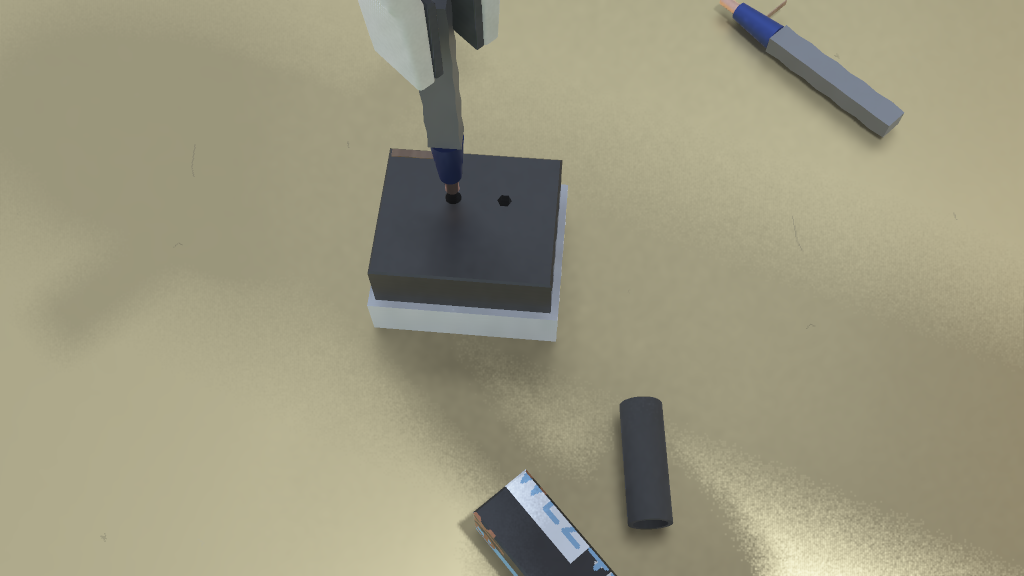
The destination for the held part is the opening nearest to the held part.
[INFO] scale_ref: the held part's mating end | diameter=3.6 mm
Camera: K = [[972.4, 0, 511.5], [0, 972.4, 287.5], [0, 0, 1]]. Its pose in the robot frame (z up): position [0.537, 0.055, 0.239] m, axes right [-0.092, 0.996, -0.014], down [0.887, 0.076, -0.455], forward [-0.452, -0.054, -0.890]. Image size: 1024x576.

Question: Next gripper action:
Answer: It's lined up and straight, so push it straight in.

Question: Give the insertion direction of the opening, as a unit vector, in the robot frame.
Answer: [0.00, 0.00, -1.00]

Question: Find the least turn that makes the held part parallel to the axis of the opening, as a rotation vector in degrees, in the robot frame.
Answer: [0, 0, 0]

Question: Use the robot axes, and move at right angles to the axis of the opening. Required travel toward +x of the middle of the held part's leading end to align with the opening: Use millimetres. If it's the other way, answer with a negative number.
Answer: 0.0

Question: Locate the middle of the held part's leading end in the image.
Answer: (452, 189)

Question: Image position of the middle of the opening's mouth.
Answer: (453, 197)

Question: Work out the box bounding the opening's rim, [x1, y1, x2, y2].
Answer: [445, 190, 461, 203]

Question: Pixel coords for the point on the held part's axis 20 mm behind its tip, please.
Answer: (446, 142)

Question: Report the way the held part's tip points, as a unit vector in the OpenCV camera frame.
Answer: [0.01, 0.46, 0.89]

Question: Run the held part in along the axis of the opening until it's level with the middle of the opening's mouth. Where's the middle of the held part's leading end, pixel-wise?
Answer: (453, 197)
